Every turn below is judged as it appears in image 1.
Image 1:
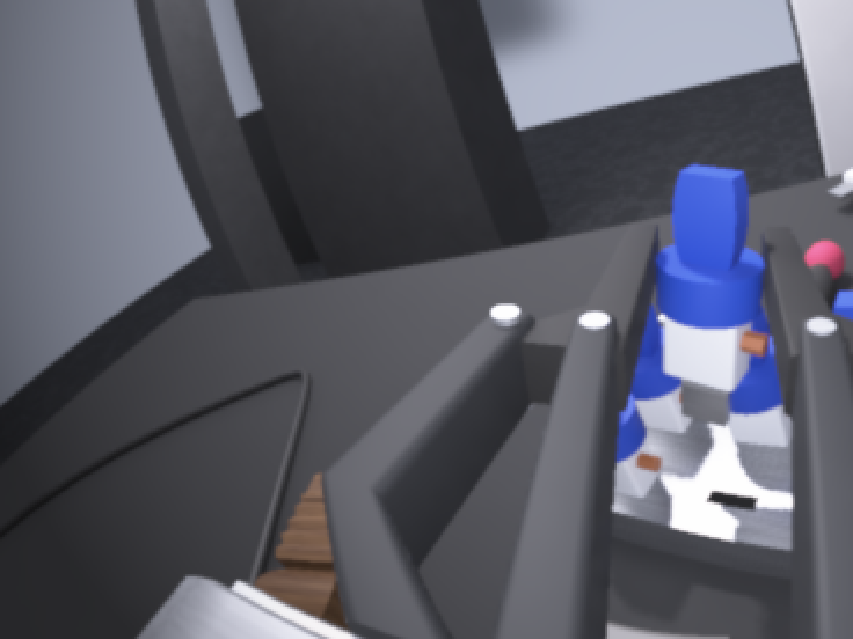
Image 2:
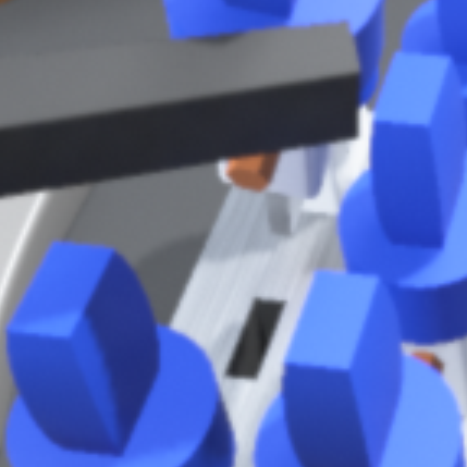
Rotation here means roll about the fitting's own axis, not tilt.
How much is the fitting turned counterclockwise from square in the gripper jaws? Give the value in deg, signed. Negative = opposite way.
-24
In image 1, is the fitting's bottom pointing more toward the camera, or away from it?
Away
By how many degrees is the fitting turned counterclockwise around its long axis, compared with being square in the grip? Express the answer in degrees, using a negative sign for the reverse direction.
-24
